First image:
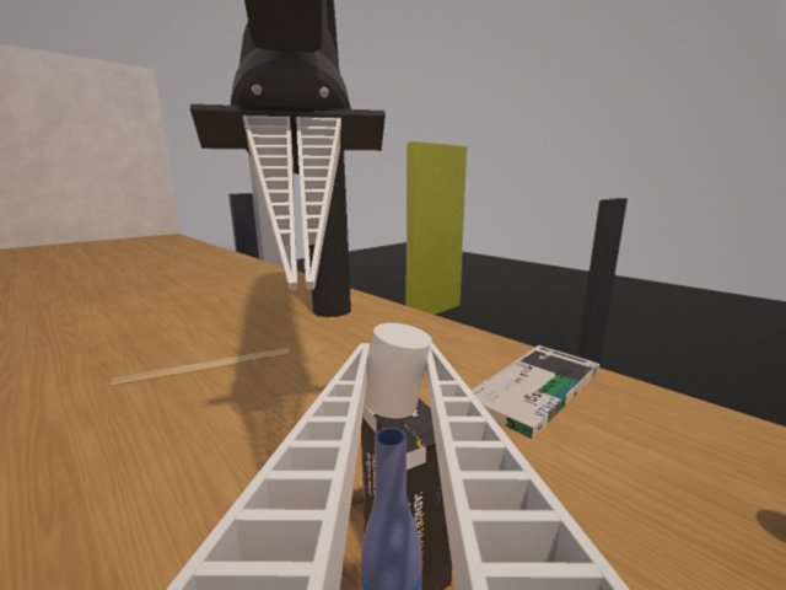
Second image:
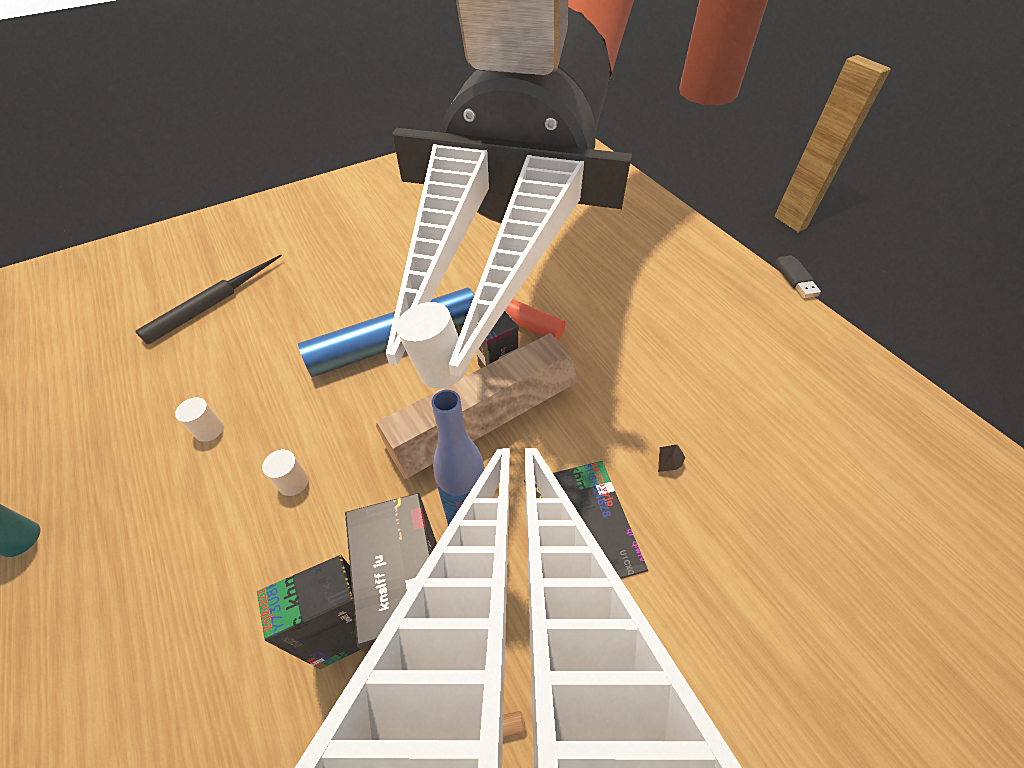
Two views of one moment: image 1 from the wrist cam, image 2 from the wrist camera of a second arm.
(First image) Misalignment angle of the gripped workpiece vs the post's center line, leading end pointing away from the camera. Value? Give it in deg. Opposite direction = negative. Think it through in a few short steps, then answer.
If it were straight, the gripped workpiece would be seen about 58° from end-on
It's seen about 58° from end-on
Its upper end leans 58 - 58 = 0°
Answer: 0
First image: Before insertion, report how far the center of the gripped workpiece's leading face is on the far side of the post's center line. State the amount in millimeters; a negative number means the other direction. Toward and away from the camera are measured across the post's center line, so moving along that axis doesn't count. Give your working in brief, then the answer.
The first image: leading end at (389, 401), post at (390, 436)
The second image: leading end at (444, 369), post at (445, 400)
Let g be the gap along the axis, d the offset away from the first image's camera, and s the offset to the right in the first image
s ≈ -0.3 mm
In the first image it looks 10.0 mm out along the axis: 0.8 g + 0.6 d = 10.0
In the second image it looks 10.3 mm out along the axis: 0.59 g - 0.73 d + 0.34 s = 10.3
Solving: g = 14.4 mm, d = -2.6 mm
Answer: -2.6
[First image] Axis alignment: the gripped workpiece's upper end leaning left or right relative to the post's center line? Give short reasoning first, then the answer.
Leading end at (389, 401)
20 mm back along its center line: (401, 341)
If it were straight, that would be at (388, 340)
The difference has a component of 12.8 px right
At about 3.48 px/mm, that's 12.8 / 3.48 = 3.7 mm
Its upper end leans asin(3.7 / 20) = 11° that way, so its leading end points left
Answer: right
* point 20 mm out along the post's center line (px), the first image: (389, 381)
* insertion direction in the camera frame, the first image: [0.01, 0.96, 0.29]
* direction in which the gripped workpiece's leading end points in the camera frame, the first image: [-0.18, 0.94, 0.29]
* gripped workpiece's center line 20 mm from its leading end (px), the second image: (425, 326)
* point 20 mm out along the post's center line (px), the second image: (438, 364)
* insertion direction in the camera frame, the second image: [0.01, 0.61, 0.80]
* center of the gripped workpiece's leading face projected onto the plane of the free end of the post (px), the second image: (448, 395)
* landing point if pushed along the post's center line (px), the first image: (389, 442)
